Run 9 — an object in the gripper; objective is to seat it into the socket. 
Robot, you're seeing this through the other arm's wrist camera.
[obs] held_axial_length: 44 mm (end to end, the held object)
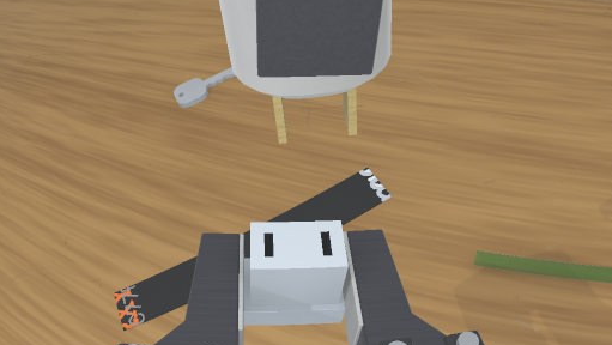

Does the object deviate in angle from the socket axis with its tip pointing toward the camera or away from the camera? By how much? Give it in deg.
Away, 2 degrees
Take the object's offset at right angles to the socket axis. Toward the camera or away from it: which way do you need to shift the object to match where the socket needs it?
Toward
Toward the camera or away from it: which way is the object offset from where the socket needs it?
Away
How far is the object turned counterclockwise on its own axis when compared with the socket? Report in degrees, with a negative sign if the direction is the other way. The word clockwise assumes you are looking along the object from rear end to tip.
0
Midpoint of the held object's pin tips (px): (316, 129)
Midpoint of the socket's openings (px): (297, 244)
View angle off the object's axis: 48 degrees
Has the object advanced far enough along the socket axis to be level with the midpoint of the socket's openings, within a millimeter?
No
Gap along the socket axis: 30.9 mm
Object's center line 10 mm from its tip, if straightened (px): (320, 85)
